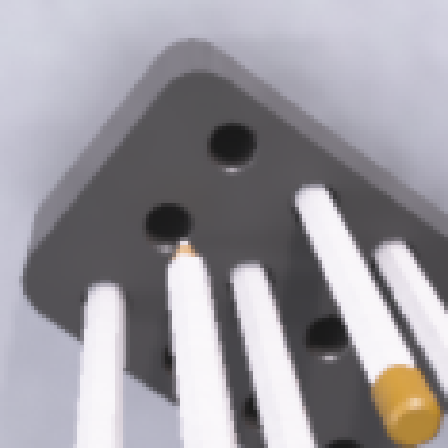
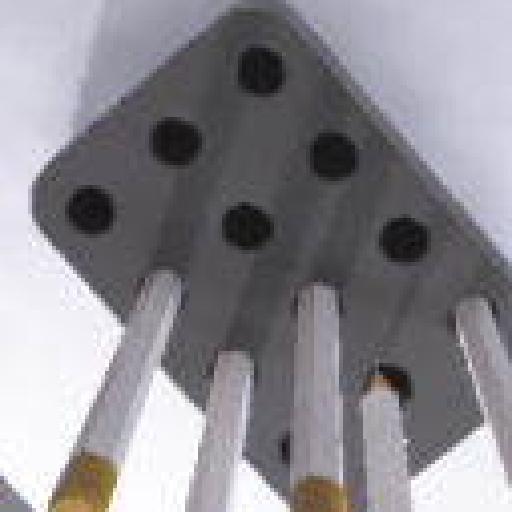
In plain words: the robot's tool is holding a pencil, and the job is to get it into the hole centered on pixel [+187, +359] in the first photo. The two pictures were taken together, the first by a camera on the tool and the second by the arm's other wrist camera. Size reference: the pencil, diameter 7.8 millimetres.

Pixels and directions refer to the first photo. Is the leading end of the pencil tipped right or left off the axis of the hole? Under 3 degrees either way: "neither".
neither
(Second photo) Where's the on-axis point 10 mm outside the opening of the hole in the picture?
[407, 253]
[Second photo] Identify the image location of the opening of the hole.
[404, 240]
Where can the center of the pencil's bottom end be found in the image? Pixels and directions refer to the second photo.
[377, 374]
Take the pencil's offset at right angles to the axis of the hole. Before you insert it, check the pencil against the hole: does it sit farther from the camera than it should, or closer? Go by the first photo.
Closer
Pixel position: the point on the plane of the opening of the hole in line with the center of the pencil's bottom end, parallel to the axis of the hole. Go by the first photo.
[183, 239]
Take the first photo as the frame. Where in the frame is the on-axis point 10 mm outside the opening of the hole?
[189, 378]
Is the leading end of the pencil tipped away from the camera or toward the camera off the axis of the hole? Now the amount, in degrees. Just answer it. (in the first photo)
0 degrees
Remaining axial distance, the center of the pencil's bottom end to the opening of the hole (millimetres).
1.8 mm
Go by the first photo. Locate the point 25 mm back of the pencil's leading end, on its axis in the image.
[189, 284]
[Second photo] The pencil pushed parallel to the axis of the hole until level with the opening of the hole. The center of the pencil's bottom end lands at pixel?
[376, 371]
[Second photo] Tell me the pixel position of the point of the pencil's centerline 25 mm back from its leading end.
[382, 419]
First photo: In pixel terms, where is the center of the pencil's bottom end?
[183, 242]
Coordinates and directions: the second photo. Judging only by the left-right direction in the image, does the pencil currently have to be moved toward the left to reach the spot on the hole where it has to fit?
No
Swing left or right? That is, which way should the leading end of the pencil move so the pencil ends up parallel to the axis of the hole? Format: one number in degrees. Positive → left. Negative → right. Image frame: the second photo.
0
